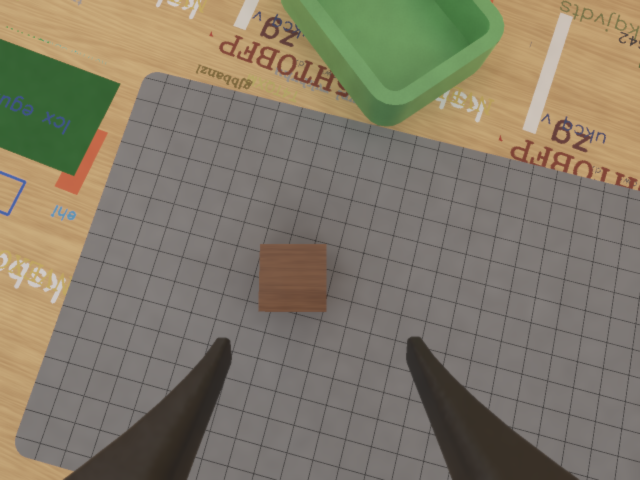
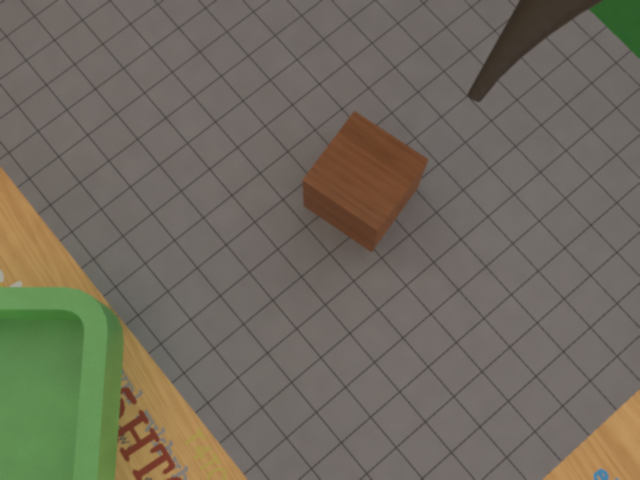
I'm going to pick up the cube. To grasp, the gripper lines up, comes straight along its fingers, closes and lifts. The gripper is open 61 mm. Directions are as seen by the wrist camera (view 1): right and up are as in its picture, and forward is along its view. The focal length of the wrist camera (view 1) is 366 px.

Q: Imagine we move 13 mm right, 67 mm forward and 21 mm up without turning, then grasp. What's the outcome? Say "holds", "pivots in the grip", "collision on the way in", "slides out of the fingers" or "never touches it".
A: collision on the way in

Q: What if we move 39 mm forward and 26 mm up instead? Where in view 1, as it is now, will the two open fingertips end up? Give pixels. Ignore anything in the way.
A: (251, 267) and (386, 266)

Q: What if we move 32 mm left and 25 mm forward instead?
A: (169, 332) and (316, 331)

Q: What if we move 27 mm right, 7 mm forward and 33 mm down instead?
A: (308, 435) and (475, 434)

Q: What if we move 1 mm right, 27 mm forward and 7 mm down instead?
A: (248, 346) and (392, 346)
